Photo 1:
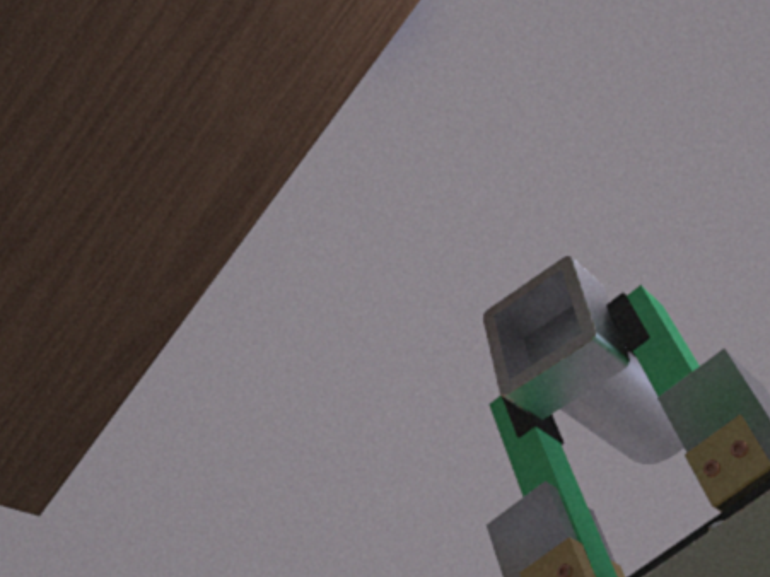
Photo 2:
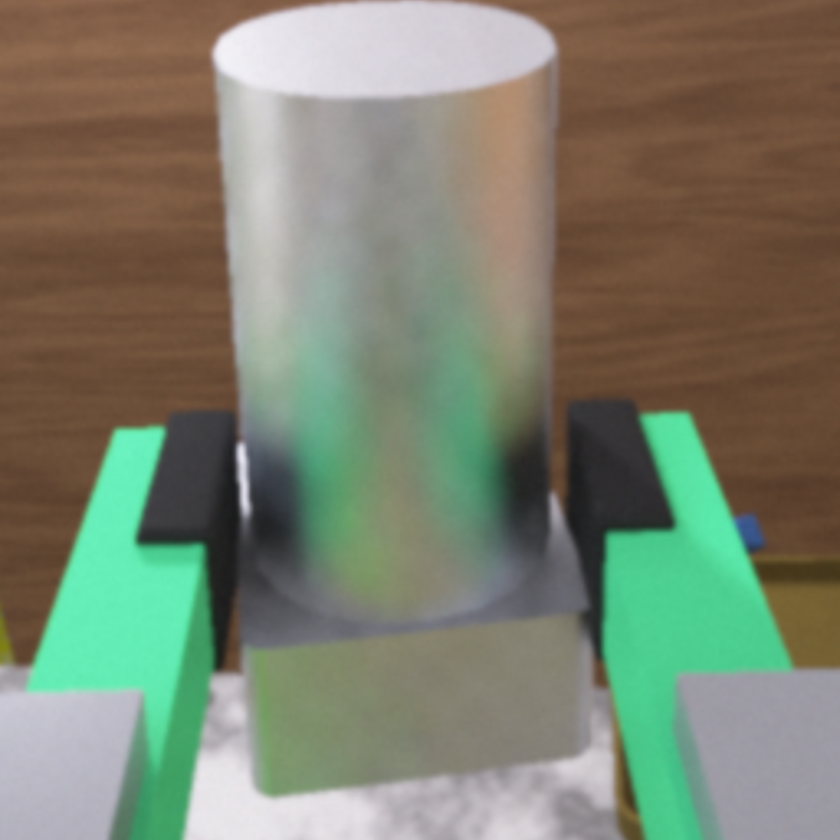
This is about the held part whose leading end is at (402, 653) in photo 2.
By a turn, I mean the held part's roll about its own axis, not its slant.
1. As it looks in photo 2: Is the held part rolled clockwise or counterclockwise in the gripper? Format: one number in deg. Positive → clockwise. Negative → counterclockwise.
-7

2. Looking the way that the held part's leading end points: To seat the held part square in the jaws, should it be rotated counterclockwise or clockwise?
Clockwise
